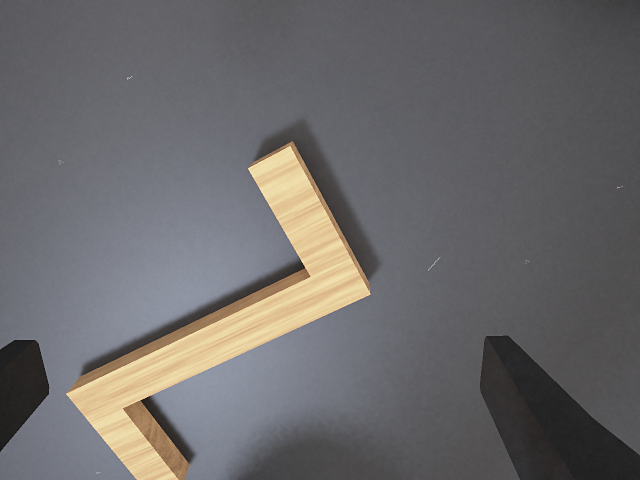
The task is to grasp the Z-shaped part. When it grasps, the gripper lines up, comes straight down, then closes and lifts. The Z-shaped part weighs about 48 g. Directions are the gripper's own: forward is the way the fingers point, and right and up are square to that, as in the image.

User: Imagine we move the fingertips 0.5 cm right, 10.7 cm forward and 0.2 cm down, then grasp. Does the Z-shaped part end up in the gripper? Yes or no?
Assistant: Yes
